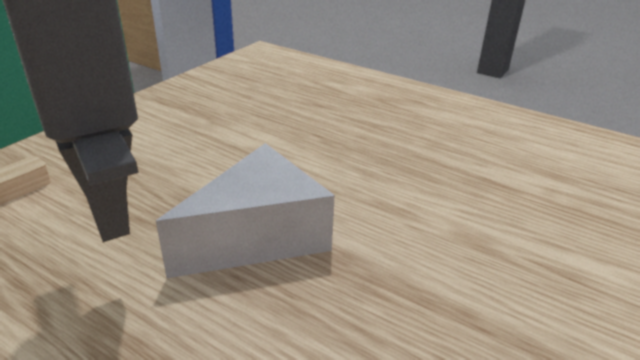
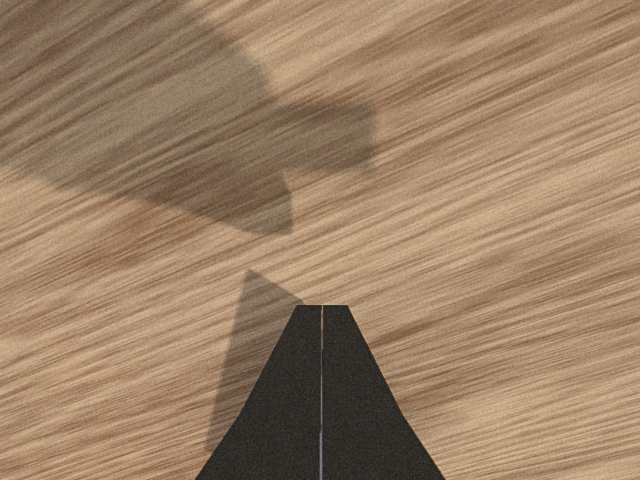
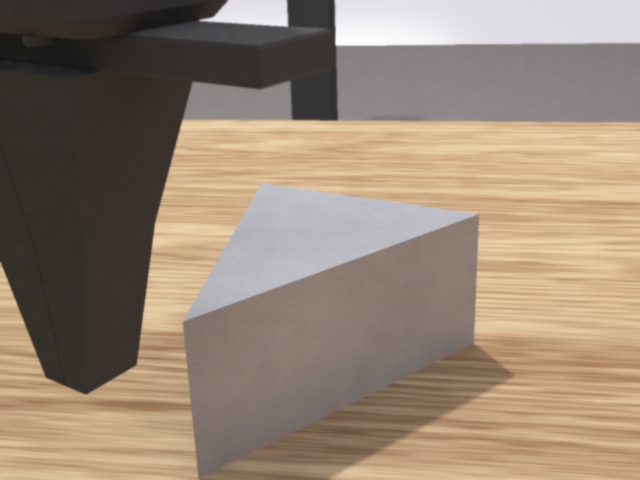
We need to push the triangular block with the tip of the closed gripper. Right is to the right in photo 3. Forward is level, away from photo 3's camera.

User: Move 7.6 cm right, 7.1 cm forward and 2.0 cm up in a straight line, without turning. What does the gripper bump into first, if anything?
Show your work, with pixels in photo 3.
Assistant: Path of the gripper's tip: (92, 375) to (418, 171)
Height above the table: 3.6 cm to 5.7 cm
After 1.5 cm, a finger hits the triangular block at (184, 320).
Answer: The triangular block
